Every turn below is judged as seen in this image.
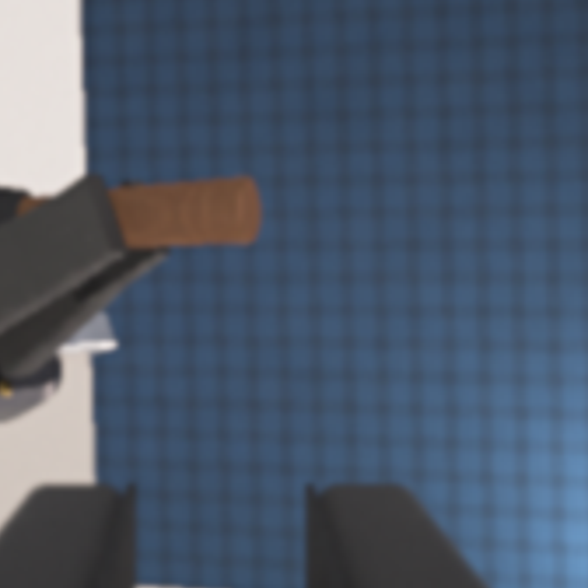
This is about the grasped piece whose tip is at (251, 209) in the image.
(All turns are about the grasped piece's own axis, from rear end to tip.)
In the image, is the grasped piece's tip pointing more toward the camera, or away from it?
toward
